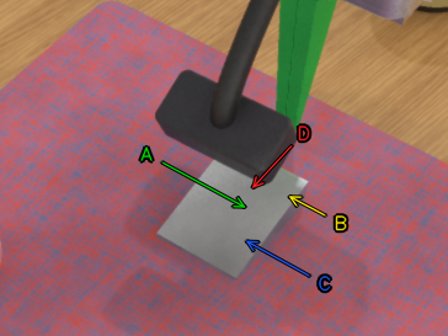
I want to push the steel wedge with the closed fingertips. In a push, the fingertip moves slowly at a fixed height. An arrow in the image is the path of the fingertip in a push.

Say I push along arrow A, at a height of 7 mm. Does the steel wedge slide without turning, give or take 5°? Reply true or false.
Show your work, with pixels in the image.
The push goes from (162, 162) to (244, 206).
In the image, it goes mostly right.
The center of mass is at (240, 203).
The push's line passes through the center of mass.
Pushing right, through the center of mass, slides it with almost no turn.
Answer: true
